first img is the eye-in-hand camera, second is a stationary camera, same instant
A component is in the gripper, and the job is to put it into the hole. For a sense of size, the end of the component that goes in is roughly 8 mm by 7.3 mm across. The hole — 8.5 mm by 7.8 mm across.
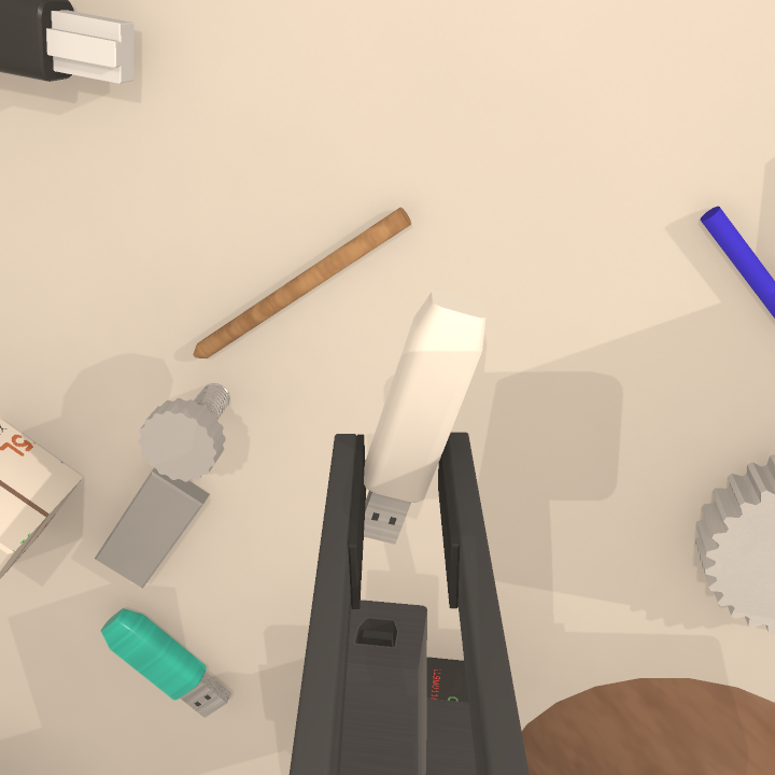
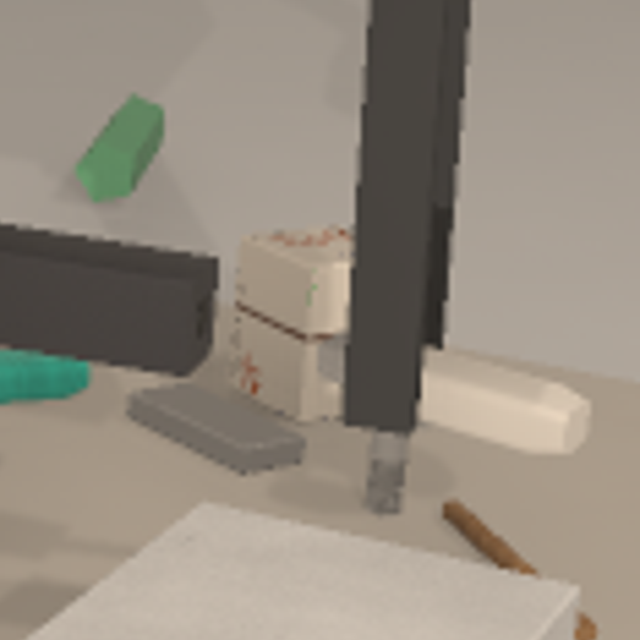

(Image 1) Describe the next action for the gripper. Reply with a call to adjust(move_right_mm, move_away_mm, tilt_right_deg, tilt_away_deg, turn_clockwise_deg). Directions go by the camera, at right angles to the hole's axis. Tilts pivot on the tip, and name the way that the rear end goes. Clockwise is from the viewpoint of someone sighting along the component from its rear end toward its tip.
adjust(-0.5, -3.5, -18, 2, 8)
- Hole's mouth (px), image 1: [377, 632]
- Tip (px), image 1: [376, 529]
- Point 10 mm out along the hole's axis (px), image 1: [376, 596]
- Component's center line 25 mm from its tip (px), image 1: [412, 429]
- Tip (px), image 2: [327, 355]
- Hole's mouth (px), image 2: [202, 317]
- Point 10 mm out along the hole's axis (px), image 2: [253, 325]
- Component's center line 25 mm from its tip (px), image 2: [445, 389]
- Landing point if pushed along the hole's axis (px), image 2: [201, 334]
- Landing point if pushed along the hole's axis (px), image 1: [379, 620]
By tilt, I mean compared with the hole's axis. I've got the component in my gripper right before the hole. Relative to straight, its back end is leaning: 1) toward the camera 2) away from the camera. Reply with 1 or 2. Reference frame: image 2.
1
